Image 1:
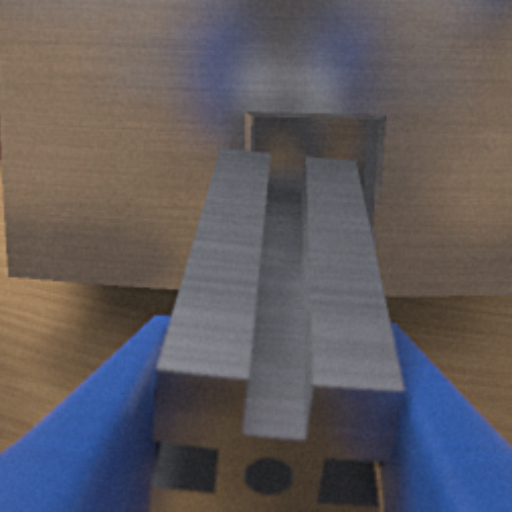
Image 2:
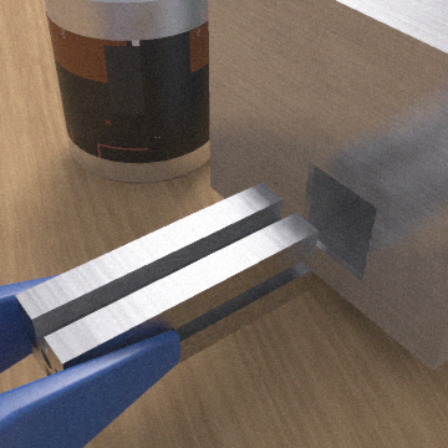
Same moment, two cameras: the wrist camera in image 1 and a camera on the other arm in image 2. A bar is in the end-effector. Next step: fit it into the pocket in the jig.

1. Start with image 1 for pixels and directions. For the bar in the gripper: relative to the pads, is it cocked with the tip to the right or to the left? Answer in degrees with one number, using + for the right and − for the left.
0.4

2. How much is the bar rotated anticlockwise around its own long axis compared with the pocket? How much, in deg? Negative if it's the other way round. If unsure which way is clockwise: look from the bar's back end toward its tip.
-3.8

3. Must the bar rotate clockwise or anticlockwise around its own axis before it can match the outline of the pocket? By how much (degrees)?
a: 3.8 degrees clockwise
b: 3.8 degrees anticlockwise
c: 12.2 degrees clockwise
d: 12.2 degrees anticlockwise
b

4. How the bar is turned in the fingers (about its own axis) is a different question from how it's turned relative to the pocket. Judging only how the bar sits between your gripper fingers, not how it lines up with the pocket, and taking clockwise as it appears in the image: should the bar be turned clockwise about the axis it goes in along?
No

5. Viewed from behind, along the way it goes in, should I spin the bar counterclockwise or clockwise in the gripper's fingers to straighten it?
counterclockwise

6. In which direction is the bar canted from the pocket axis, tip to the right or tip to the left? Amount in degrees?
Right, 0.5 degrees

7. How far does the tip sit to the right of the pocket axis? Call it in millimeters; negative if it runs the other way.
-5.1

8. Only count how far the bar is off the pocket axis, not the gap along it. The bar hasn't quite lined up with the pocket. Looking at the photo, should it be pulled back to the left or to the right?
It should be pulled back to the right.

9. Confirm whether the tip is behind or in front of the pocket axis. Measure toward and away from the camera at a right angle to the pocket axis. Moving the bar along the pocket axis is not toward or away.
Behind

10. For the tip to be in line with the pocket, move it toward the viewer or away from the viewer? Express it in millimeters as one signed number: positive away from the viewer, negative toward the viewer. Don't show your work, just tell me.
-2.1

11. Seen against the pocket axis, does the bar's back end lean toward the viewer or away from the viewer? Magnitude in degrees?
Away, 1.2 degrees

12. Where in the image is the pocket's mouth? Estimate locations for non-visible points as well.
(313, 180)

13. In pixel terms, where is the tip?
(281, 218)

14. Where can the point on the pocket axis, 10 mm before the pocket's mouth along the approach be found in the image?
(315, 200)

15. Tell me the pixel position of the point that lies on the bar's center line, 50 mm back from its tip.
(272, 402)

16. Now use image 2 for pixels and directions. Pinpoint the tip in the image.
(285, 237)

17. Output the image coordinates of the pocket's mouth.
(336, 222)

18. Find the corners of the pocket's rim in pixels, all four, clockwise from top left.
(311, 166), (373, 209), (360, 277), (304, 232)

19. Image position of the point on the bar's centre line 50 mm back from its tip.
(99, 332)

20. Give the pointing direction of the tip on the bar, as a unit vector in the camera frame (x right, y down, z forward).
[0.80, -0.42, 0.43]

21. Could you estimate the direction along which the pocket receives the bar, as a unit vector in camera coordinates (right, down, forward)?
[0.80, -0.40, 0.45]

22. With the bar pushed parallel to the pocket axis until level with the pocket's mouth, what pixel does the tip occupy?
(321, 219)

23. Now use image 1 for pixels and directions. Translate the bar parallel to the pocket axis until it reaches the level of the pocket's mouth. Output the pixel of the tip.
(282, 193)

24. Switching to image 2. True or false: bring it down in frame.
True

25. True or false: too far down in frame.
False
